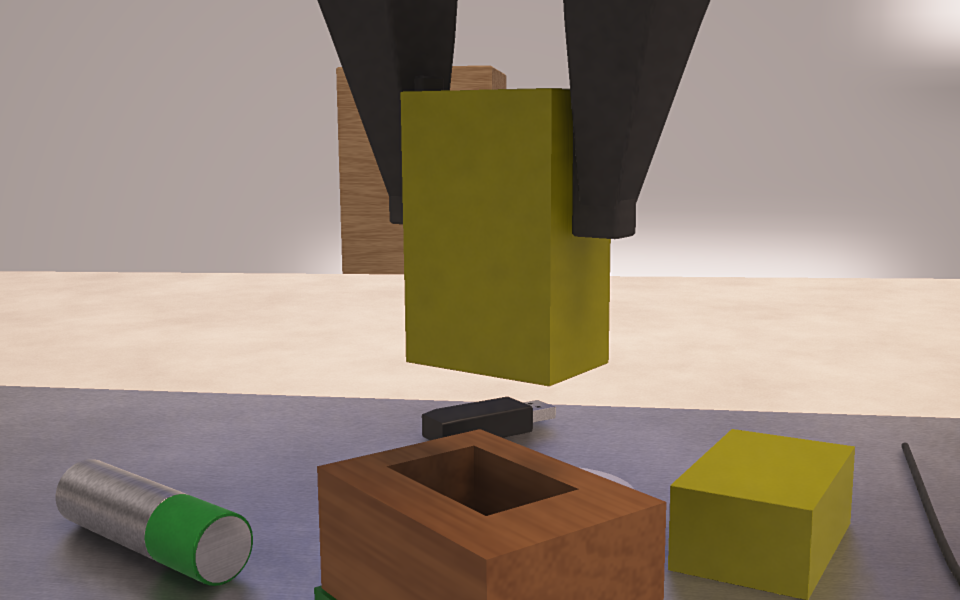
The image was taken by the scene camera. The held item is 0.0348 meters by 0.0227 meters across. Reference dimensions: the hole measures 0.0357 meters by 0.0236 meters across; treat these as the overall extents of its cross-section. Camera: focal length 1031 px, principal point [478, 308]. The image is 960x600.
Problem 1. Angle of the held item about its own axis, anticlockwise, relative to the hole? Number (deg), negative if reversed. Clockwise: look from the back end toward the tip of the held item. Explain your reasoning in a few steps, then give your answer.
Across its tip, its midline runs from [439, 352] to [580, 374]
Matched to the hole, that would run from [457, 348] to [563, 379]
So it's rolled about 17° anticlockwise
=> 17

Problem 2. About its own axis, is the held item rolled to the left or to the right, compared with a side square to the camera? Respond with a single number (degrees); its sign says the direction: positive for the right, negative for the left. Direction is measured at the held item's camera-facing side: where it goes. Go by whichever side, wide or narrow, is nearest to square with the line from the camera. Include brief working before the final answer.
Across its tip, its midline runs from [439, 352] to [580, 374]
Square to the camera, that would run from [422, 362] to [591, 362]
So it's rolled about 34° to the left
=> -34

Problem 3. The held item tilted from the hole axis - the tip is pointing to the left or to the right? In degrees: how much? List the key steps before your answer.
Tip at [506, 362]
50 mm back along its center line: [506, 114]
If it were straight, that would be at [506, 114]
The difference has a component of 0.0 px to the left
At about 5.11 px/mm, that's 0.0 / 5.11 = 0.0 mm
Its back end leans asin(0.0 / 50) = 0° that way
=> 0 deg

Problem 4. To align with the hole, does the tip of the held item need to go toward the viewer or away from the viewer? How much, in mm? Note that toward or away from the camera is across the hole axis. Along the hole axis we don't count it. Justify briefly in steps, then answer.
Tip at [506, 362], hole at [479, 477]
Gap along the axis ≈ 24.3 mm
Pushed straight in, it lands at [506, 476]
Its miss has a component of 1.4 px away from the viewer
Scale that way ≈ 1.64 px/mm
Offset = 1.4 / 1.64 = 0.9 mm
=> 0.9 mm toward
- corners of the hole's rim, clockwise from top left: [385, 466], [473, 445], [579, 489], [486, 516]
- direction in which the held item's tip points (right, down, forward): [0.01, 0.98, 0.18]
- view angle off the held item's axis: 77 deg
